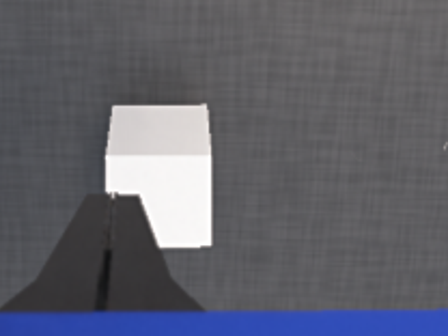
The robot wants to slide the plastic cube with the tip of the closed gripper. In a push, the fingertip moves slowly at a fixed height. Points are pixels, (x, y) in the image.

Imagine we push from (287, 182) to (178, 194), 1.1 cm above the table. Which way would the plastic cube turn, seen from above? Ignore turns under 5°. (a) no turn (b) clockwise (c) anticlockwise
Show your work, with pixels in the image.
In the image, it goes mostly left.
The center of mass is at (159, 173). Projected to the push's height, it's at (160, 160).
The push's line passes below the center of mass.
Pushing left, below the center of mass, turns it clockwise.
Answer: b
